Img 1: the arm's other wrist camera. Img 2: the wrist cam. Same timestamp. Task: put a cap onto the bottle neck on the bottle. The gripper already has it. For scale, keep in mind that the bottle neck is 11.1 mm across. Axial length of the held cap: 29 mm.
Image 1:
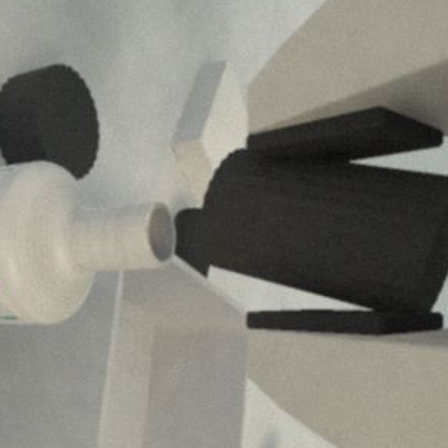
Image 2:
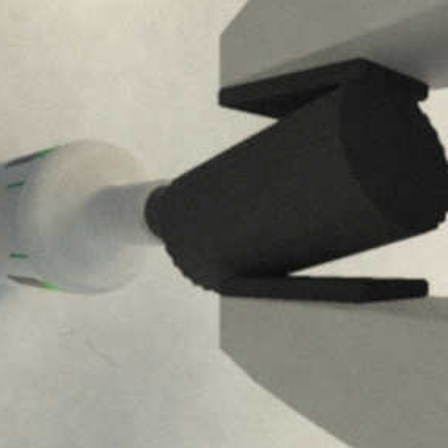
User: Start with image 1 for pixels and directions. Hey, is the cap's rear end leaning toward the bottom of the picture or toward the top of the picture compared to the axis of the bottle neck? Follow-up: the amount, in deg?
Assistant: 16° down
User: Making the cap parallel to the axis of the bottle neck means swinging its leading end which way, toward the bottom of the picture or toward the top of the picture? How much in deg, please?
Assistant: 16° down
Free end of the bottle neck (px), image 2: [167, 212]
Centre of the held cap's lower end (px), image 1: [229, 208]
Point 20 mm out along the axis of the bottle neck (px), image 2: [258, 206]
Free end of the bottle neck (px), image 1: [161, 234]
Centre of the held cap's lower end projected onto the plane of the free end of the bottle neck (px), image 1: [163, 215]
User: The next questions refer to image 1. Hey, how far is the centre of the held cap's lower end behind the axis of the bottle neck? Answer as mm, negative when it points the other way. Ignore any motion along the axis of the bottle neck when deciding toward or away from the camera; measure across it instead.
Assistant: +1.3
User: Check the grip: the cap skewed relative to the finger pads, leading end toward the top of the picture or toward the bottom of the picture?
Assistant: Up
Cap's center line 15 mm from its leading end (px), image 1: [328, 228]
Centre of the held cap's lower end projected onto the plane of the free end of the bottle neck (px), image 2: [162, 232]
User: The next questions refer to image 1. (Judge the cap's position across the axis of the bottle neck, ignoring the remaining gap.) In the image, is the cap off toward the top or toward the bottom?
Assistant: Top
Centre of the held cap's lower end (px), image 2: [209, 231]
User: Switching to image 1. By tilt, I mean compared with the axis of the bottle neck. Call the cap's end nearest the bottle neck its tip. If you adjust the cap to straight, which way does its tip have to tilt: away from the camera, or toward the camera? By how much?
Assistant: Toward the camera, 6 degrees
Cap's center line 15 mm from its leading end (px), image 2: [291, 196]
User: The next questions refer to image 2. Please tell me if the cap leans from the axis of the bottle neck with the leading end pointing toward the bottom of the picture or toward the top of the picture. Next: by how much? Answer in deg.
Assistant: 16° down
